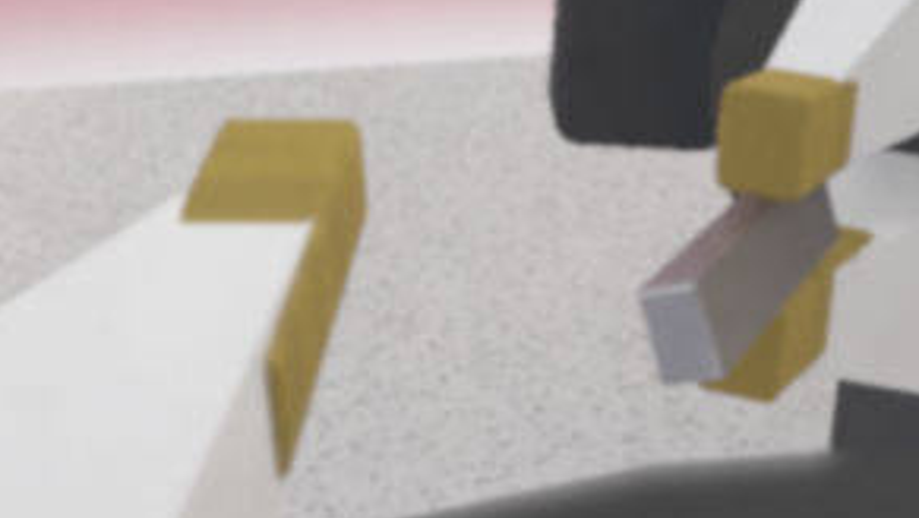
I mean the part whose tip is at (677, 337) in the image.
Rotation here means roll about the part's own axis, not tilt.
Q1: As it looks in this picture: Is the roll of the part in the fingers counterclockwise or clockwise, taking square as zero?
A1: counterclockwise
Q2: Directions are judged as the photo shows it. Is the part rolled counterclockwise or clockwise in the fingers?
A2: counterclockwise
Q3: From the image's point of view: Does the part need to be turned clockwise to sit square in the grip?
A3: yes
